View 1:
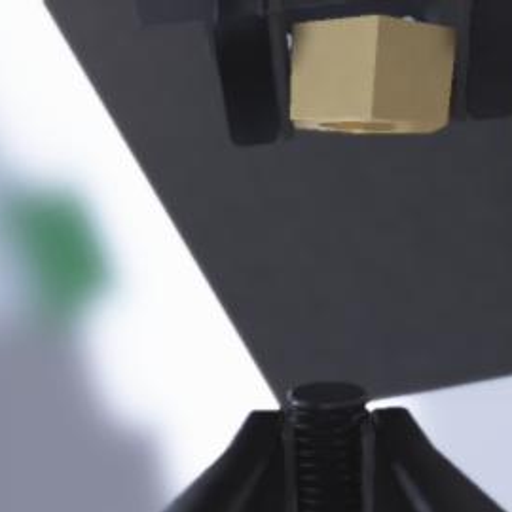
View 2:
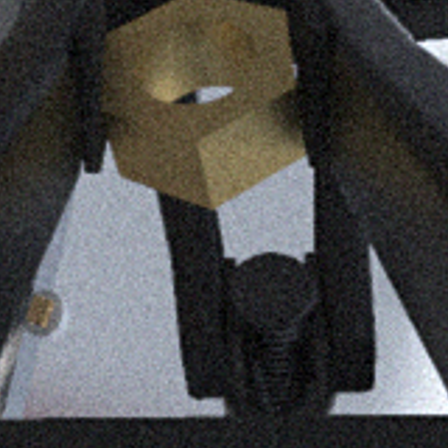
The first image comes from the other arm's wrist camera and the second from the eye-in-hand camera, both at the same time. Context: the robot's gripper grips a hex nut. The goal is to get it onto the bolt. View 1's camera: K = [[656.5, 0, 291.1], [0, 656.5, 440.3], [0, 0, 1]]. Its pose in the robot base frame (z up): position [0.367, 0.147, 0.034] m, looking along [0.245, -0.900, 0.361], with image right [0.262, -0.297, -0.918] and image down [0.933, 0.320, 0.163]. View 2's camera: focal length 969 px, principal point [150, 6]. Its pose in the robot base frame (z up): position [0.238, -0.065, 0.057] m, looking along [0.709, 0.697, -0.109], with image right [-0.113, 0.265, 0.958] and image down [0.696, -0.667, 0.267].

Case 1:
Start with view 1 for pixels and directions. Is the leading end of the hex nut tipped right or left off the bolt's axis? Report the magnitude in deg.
left, 4 degrees
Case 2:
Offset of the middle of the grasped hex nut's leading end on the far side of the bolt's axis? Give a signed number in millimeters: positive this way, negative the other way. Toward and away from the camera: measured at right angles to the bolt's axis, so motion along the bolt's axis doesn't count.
+4.9
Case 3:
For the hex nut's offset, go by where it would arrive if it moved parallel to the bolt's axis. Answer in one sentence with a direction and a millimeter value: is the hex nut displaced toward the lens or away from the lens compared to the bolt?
It is displaced 4.9 mm away from the lens.
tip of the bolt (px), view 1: [327, 392]
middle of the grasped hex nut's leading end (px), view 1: [365, 126]
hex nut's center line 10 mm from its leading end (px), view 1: [370, 61]
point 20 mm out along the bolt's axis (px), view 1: [325, 287]
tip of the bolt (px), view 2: [272, 286]
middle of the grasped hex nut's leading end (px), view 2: [210, 128]
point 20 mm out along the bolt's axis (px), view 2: [267, 215]
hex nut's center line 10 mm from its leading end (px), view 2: [199, 78]
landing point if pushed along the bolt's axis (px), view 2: [231, 312]
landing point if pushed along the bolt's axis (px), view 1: [364, 384]
